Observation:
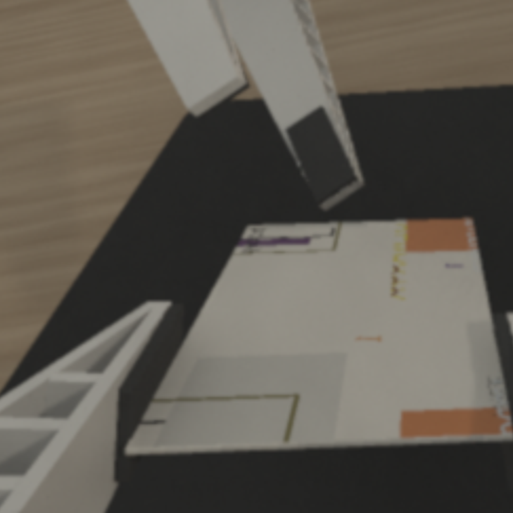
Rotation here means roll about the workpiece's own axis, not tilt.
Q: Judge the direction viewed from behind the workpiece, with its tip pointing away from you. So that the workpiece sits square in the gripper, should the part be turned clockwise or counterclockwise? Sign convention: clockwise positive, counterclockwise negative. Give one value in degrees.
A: 4
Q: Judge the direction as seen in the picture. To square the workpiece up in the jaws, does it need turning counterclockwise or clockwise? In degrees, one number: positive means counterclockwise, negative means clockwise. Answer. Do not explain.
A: -4
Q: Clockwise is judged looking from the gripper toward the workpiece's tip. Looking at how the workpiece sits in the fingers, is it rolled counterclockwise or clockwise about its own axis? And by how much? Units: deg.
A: 4 deg counterclockwise
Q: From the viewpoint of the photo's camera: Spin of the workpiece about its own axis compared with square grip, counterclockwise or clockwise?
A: Counterclockwise
